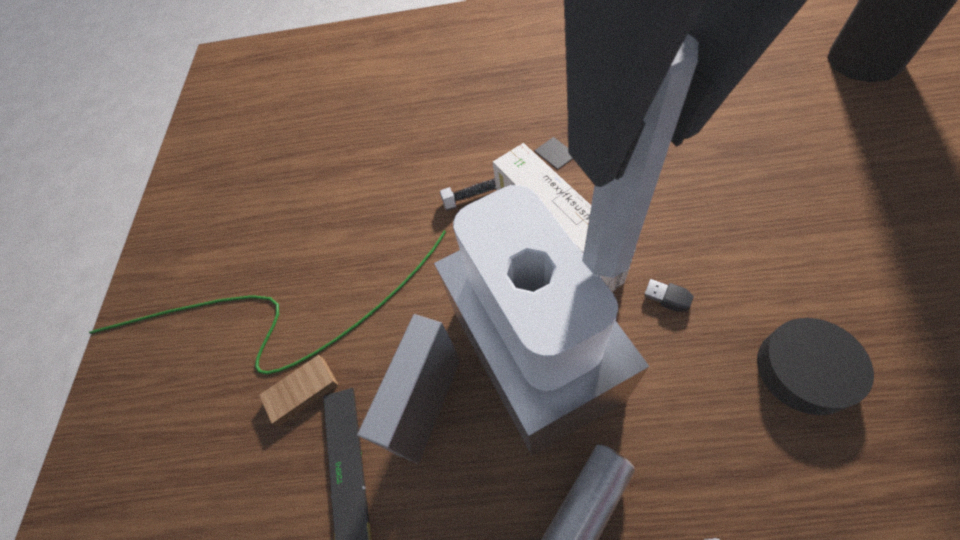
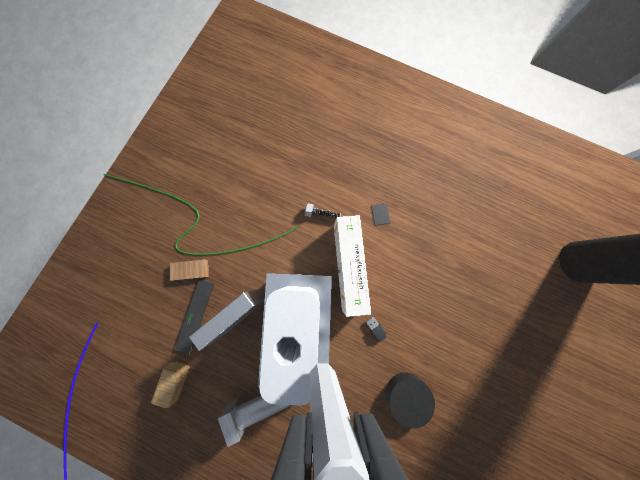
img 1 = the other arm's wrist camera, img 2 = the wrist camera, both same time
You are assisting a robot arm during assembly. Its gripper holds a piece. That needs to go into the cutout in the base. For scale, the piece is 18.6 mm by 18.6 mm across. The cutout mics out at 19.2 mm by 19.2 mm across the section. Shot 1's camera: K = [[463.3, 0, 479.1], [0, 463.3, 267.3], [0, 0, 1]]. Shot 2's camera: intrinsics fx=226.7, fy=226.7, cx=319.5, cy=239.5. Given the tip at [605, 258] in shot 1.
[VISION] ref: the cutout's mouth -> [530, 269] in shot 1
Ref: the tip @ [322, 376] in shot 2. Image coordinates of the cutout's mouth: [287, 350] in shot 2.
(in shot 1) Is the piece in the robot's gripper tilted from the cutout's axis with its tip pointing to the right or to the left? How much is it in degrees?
left, 1.0 degrees

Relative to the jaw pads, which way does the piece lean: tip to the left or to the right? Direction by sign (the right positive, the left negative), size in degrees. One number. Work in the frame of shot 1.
-2.4

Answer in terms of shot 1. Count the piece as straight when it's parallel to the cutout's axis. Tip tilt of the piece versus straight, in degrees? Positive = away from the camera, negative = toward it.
-2.9°

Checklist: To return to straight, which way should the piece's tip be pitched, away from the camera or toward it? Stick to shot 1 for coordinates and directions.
The tip should be pitched 2.9° away from the camera.
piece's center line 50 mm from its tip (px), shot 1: [626, 173]
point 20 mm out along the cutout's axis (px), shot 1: [528, 245]
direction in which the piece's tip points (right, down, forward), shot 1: [0.10, 0.53, 0.84]
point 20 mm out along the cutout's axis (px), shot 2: [283, 360]
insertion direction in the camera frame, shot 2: [-0.02, 0.15, 0.99]
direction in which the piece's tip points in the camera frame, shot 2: [-0.06, 0.18, 0.98]
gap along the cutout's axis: 0.0067 m
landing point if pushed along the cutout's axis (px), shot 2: [322, 372]
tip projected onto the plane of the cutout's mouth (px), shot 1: [603, 266]
